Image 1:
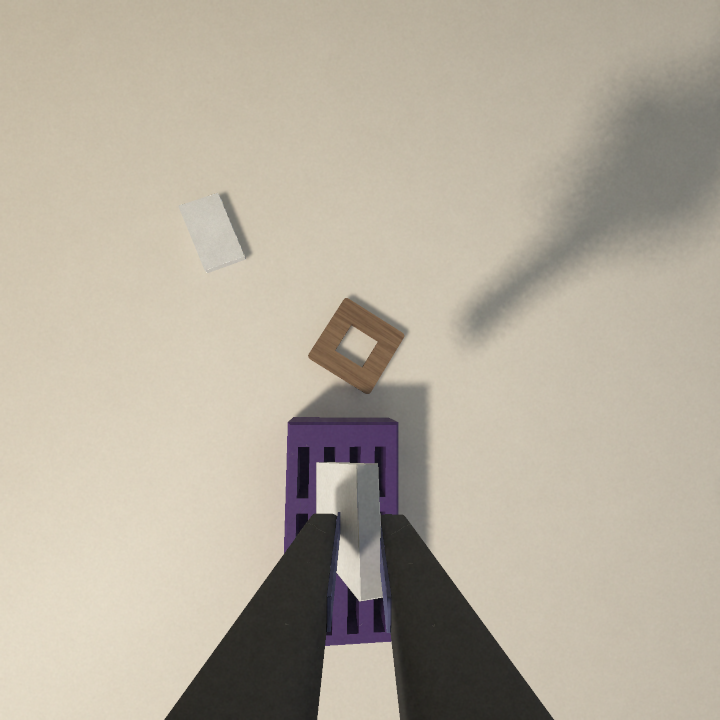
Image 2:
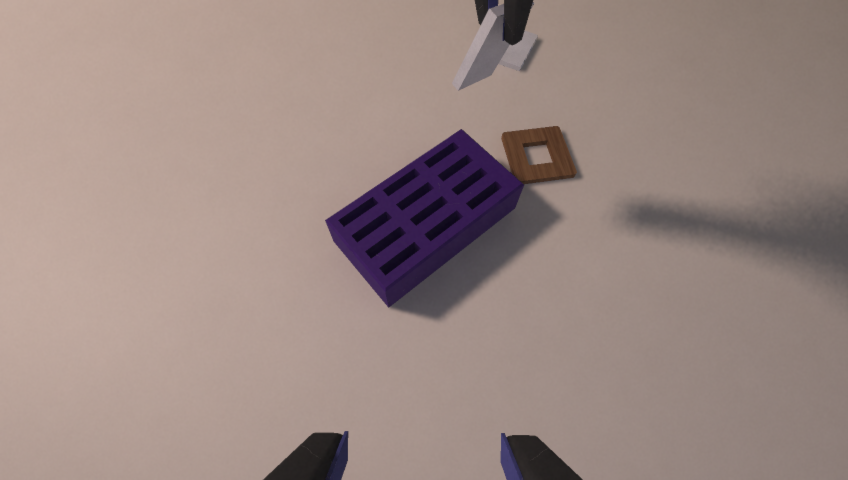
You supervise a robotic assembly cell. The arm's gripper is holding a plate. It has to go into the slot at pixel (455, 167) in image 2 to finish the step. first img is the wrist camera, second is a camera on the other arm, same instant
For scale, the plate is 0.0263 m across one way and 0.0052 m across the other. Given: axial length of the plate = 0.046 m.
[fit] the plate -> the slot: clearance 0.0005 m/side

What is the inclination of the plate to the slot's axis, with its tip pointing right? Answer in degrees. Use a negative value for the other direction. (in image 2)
-17
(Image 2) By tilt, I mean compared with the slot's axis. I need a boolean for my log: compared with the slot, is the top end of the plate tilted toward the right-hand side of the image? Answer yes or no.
yes
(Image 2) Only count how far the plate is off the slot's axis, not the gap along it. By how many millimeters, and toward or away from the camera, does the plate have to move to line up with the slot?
7.1 mm toward the camera.
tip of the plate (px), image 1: (323,502)
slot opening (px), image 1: (329,472)
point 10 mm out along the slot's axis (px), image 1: (329,477)
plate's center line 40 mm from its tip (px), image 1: (361,523)
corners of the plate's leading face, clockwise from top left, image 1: (316,462), (331,462), (331,545), (316,546)
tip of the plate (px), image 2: (471,79)
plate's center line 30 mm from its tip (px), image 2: (496,34)
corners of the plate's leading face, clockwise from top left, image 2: (451,83), (485,68), (491,75), (457,91)
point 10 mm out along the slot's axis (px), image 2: (456,158)
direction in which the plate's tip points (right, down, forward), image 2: [-0.30, 0.40, 0.87]
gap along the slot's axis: 70.4 mm
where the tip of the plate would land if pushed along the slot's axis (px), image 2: (460,159)
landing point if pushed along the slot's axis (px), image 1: (324,459)
